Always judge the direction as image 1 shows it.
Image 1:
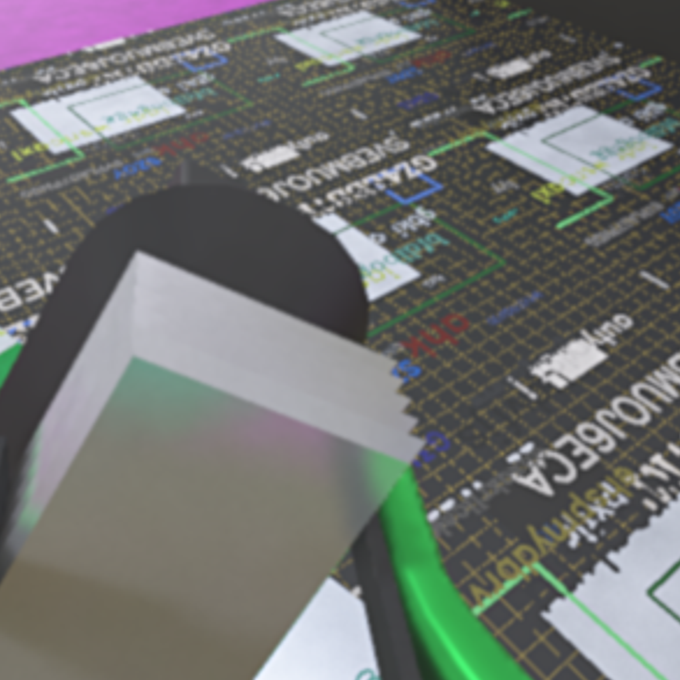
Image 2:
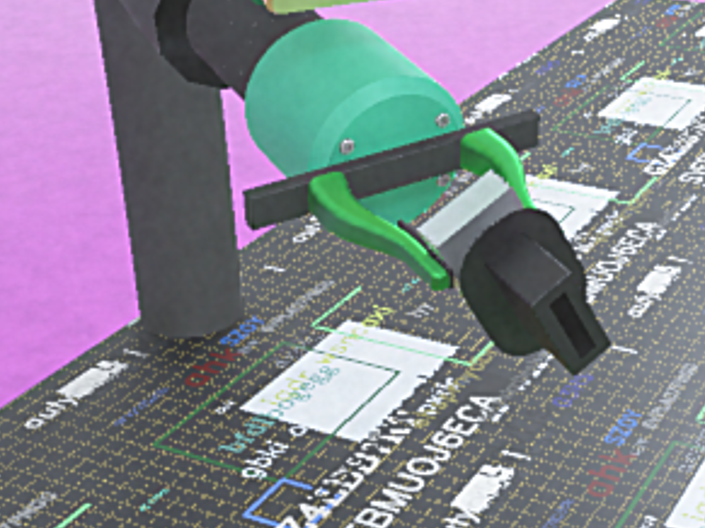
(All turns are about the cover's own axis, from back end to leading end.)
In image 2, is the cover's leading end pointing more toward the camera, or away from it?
Toward
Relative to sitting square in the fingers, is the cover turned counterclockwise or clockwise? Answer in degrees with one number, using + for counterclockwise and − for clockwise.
-27
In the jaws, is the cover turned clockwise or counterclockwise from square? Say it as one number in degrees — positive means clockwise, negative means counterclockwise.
+27
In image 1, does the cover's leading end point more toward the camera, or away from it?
Away
